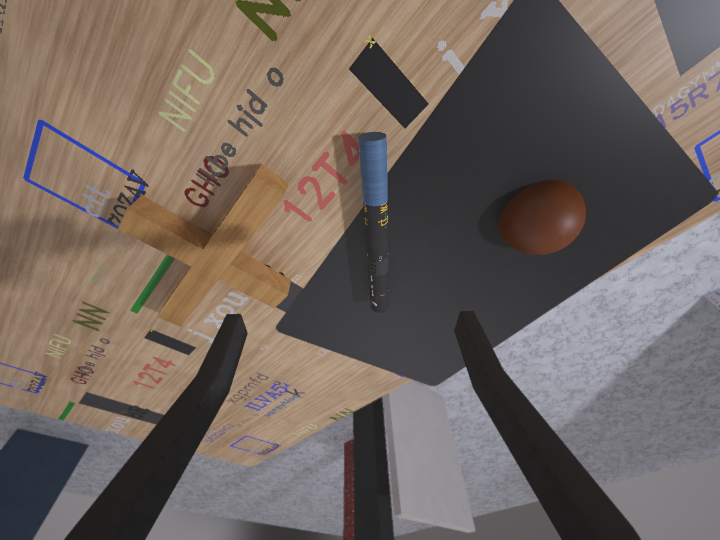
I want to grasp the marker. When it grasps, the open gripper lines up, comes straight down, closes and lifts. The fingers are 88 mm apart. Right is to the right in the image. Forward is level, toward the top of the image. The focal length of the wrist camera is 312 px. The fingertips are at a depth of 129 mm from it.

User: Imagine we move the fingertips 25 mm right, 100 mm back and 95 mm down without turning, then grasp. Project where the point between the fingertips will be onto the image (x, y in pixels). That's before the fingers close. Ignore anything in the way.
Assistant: (382, 312)

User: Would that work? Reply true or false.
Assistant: false

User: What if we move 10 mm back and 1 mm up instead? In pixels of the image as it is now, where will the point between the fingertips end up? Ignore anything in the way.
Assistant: (352, 339)

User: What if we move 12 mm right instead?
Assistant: (381, 322)

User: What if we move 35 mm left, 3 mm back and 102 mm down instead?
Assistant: (298, 208)

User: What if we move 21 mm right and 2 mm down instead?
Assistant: (401, 317)
